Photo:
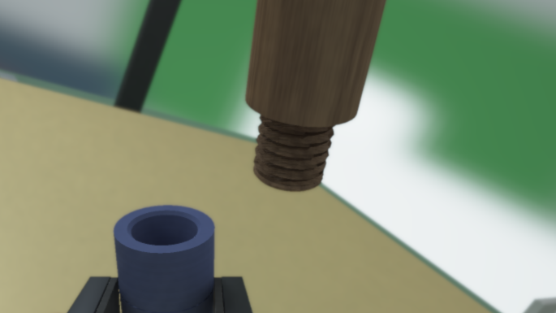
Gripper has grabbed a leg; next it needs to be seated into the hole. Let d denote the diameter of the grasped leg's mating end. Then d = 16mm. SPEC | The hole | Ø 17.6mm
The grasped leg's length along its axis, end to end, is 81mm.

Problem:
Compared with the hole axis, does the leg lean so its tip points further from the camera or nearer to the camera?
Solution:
further
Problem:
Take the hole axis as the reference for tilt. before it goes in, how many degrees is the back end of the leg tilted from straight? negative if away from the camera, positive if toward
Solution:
+8°
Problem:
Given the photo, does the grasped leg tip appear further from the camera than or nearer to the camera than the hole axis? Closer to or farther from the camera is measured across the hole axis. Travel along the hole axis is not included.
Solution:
nearer
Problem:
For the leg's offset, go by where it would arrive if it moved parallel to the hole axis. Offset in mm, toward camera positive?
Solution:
9.7 mm
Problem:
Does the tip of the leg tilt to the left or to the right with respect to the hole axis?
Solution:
left
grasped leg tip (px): (287, 174)
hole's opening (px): (164, 226)
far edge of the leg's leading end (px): (284, 158)
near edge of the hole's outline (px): (160, 243)
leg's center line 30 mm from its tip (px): (313, 33)
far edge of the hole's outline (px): (168, 211)
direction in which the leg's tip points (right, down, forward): [-0.06, 0.81, 0.58]
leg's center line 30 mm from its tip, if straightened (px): (300, 29)
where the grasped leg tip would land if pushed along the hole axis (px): (280, 248)
